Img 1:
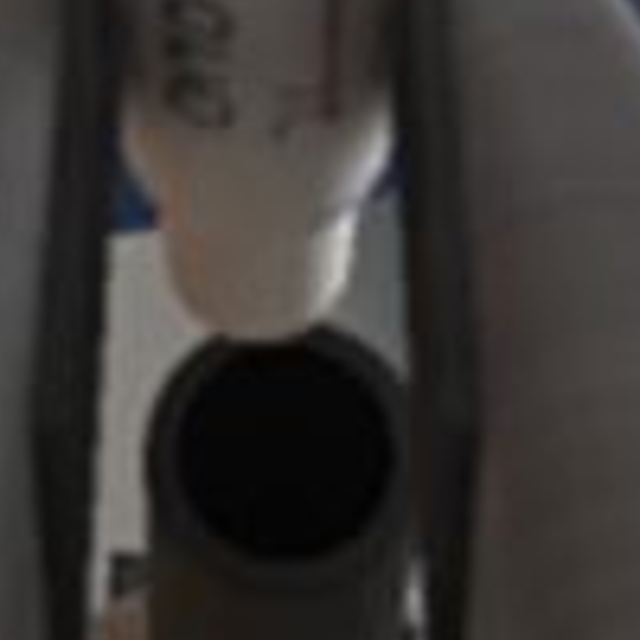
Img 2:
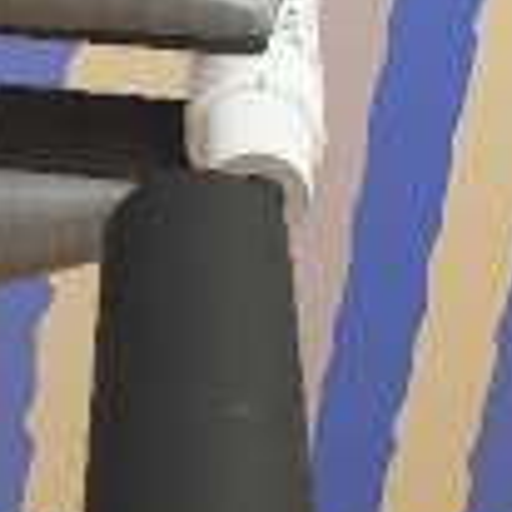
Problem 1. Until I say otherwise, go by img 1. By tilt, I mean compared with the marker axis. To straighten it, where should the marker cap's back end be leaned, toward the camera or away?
It should be leaned toward the camera.
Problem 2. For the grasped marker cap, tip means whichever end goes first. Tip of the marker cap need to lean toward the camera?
No
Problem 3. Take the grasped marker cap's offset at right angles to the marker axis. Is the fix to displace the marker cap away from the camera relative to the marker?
Yes
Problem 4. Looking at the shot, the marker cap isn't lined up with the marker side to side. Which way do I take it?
Left
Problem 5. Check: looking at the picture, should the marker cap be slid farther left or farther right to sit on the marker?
Farther left
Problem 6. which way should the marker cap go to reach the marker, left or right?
left
